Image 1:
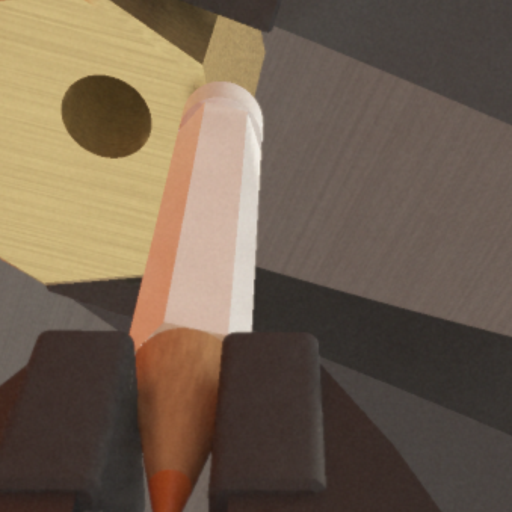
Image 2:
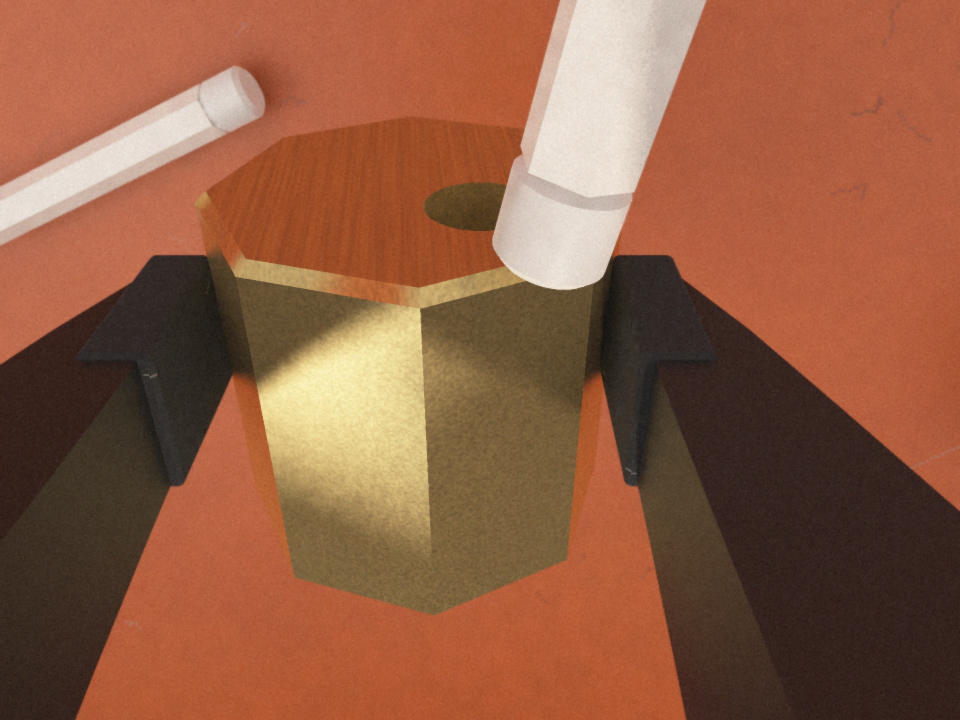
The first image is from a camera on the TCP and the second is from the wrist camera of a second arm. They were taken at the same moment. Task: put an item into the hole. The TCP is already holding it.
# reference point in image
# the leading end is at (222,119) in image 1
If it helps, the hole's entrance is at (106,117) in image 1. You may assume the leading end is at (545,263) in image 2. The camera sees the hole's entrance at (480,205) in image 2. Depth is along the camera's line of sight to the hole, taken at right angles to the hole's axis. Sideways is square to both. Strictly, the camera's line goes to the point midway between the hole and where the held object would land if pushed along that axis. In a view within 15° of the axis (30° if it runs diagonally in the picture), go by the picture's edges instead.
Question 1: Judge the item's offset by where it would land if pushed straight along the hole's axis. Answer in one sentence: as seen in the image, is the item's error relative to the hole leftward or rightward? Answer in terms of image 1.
Its error is rightward.
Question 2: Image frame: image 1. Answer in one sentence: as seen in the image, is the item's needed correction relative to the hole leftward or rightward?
Its needed correction is leftward.
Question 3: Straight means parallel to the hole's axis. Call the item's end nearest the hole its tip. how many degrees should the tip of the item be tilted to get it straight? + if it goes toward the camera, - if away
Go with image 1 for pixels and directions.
+13°
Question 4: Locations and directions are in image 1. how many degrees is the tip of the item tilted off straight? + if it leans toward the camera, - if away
-13°
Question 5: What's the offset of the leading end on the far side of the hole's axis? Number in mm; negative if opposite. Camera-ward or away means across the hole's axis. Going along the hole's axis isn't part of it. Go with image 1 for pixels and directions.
-7
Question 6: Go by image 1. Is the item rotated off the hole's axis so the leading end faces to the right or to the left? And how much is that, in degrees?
Left, 1°
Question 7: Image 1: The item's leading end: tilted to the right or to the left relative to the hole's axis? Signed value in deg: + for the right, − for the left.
-1
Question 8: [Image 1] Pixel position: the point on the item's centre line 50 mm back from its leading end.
(199,279)
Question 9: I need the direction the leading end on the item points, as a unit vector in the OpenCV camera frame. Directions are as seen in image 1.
[-0.04, -0.54, 0.84]
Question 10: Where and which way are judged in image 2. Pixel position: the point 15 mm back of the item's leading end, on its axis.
(599,97)
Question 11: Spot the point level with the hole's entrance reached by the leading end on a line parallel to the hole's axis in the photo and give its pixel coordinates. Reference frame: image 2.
(545,273)
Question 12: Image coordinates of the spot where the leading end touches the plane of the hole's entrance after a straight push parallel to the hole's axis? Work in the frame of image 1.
(223,115)
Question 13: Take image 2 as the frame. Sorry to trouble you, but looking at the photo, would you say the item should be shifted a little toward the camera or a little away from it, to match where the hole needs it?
away
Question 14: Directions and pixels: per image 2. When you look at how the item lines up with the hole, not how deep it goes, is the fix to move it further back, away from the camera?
Yes
